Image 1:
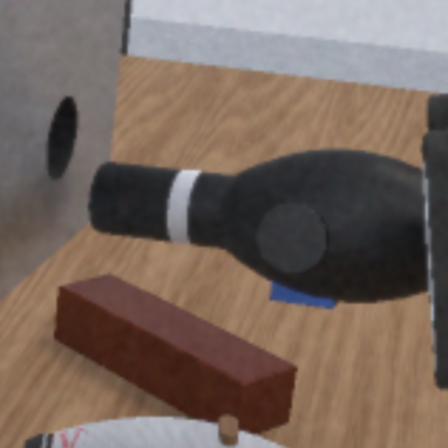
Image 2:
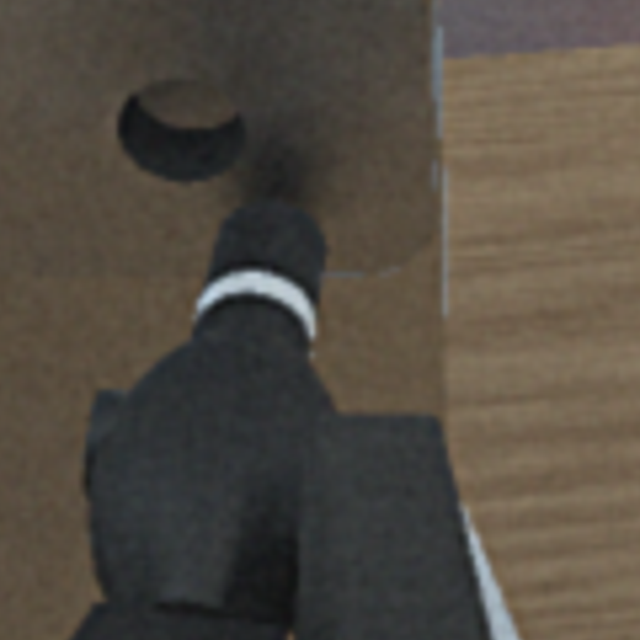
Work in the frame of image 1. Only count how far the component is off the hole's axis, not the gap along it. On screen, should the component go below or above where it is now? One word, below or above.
above
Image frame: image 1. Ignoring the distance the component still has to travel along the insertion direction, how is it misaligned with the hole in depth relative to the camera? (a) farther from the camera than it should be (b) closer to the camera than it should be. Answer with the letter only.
a
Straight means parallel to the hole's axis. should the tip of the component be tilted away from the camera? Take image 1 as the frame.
no
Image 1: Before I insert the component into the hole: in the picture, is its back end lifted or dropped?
Lifted
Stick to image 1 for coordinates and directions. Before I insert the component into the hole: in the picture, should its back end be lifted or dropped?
Dropped
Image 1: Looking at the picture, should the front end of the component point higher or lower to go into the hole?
higher
